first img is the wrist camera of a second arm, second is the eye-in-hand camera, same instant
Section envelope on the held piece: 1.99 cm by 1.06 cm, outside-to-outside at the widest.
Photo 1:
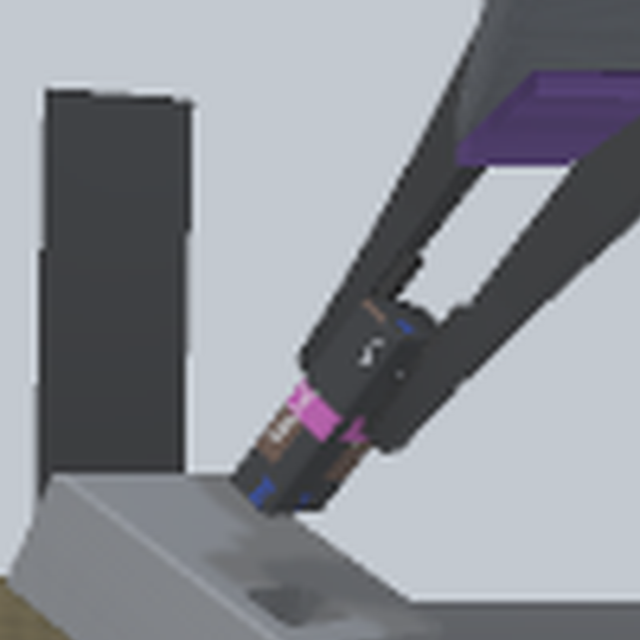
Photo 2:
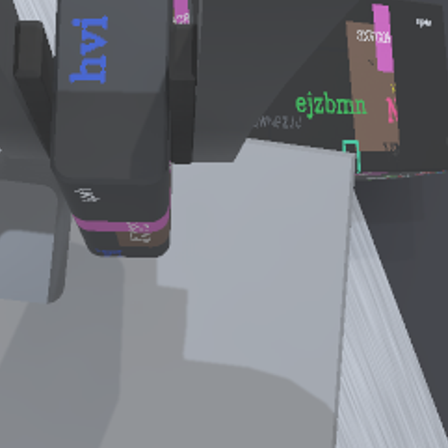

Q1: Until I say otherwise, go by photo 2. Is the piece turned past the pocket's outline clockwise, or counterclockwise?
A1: counterclockwise
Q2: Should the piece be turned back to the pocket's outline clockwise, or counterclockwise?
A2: clockwise
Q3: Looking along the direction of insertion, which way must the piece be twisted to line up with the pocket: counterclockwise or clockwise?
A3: clockwise
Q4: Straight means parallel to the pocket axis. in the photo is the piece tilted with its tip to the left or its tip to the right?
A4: right
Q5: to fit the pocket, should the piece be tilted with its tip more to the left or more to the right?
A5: left
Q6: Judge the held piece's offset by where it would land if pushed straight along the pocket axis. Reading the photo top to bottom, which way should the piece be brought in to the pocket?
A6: Toward the bottom
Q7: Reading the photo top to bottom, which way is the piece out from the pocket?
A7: Toward the top
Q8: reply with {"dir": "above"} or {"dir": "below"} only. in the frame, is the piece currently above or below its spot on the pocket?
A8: {"dir": "above"}
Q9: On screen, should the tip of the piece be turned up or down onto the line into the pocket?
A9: up
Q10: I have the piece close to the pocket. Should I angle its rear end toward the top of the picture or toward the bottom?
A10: Bottom
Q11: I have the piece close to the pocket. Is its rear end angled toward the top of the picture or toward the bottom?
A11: Top
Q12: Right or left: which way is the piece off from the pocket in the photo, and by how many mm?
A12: Right, 11.4 mm
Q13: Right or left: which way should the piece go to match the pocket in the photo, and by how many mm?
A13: Left, 11.4 mm
